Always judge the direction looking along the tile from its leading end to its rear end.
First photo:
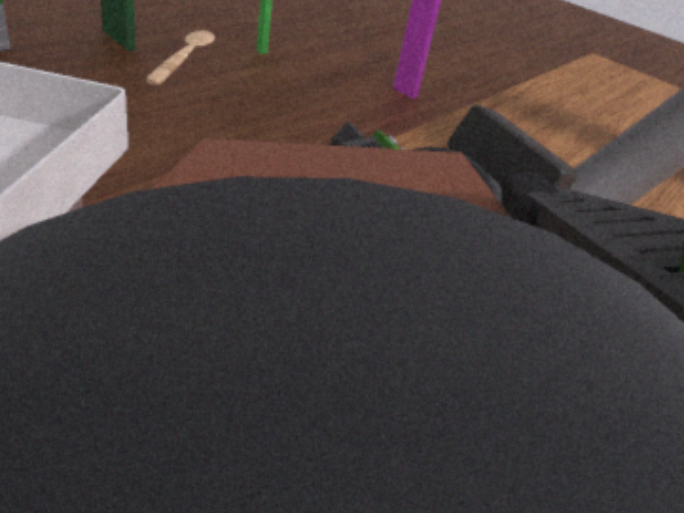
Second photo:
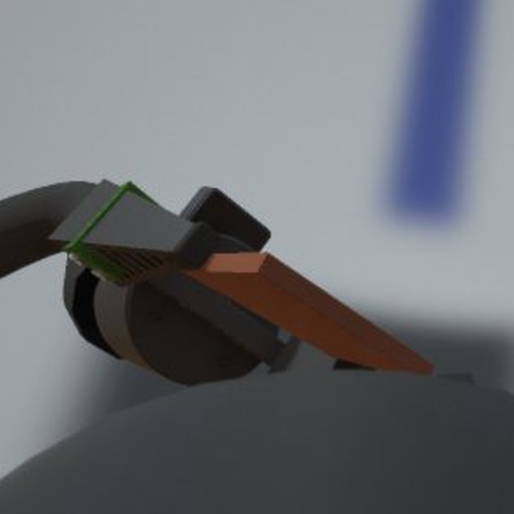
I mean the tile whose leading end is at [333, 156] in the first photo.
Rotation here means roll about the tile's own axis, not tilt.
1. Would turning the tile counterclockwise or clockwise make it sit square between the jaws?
Clockwise
